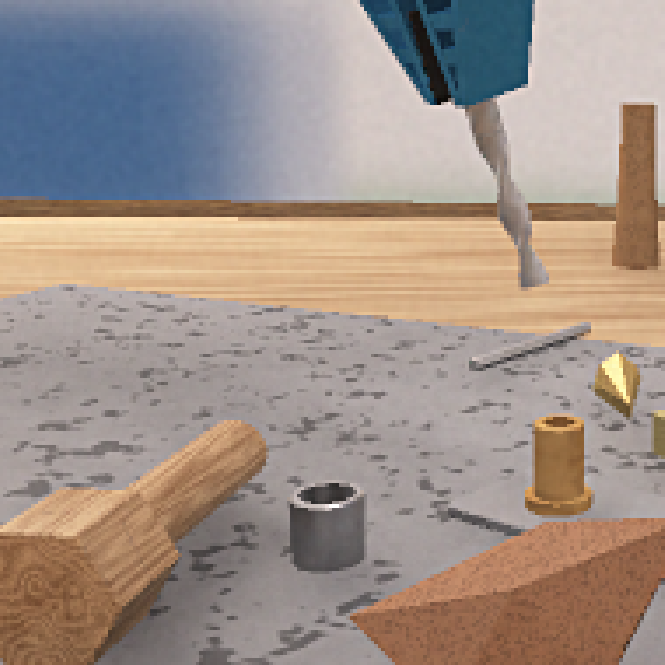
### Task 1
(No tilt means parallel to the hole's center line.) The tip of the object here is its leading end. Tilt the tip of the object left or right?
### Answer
Left

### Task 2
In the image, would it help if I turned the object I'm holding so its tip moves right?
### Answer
No

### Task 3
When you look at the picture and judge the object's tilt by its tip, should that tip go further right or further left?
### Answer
The tip should go further left.

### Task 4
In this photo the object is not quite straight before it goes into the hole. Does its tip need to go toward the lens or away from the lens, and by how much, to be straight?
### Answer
Toward the lens, 7°

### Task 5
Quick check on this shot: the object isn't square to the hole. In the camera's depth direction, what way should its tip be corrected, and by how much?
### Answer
Toward the camera, 7°

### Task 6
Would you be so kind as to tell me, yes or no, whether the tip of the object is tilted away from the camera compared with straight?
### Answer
Yes

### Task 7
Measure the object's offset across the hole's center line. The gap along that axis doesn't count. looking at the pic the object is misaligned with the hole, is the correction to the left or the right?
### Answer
to the right
